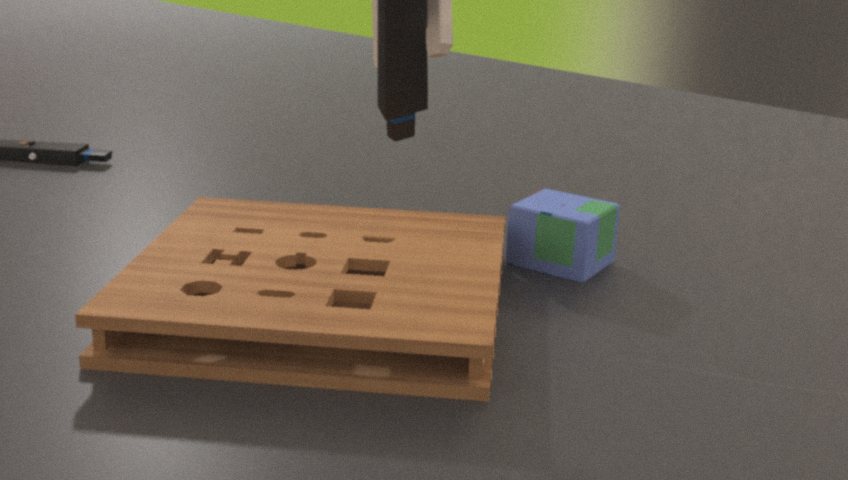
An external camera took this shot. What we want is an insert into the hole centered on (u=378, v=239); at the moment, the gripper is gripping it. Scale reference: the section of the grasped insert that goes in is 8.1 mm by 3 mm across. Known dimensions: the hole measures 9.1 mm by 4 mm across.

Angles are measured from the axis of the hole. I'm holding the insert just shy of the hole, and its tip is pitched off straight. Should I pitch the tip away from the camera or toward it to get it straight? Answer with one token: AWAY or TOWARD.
TOWARD

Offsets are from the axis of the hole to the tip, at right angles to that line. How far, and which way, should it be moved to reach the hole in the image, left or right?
6.1 mm left

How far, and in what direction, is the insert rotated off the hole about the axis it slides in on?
29 degrees counterclockwise

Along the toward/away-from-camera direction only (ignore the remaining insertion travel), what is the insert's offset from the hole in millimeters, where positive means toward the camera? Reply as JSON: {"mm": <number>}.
{"mm": 3.2}

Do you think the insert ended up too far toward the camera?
Yes
